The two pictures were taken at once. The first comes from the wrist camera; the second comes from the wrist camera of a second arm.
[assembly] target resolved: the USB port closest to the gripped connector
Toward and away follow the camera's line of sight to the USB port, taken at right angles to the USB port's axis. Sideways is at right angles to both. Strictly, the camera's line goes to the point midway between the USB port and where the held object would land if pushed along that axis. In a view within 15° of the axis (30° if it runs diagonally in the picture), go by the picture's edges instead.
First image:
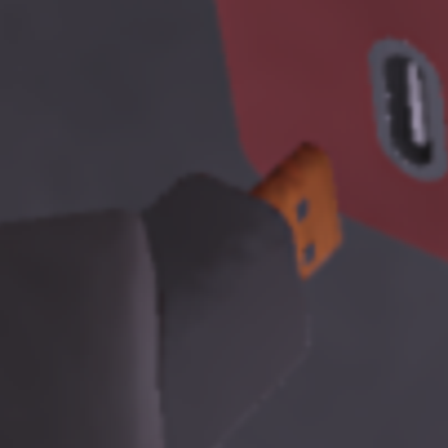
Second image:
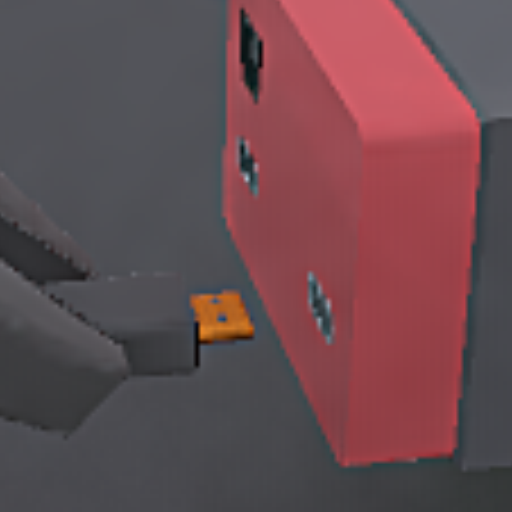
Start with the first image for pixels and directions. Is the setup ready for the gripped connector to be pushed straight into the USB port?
Yes. It's lined up and straight, so guide it straight in.
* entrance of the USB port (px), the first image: [408, 110]
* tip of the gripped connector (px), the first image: [322, 193]
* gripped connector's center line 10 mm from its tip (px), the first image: [218, 291]
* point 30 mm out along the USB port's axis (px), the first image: [93, 411]
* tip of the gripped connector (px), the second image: [245, 315]
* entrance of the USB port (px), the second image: [320, 307]
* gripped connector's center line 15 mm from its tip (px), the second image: [122, 327]
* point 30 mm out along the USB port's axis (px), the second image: [75, 331]
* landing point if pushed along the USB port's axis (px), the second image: [320, 307]
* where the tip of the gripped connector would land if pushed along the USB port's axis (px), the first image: [408, 110]
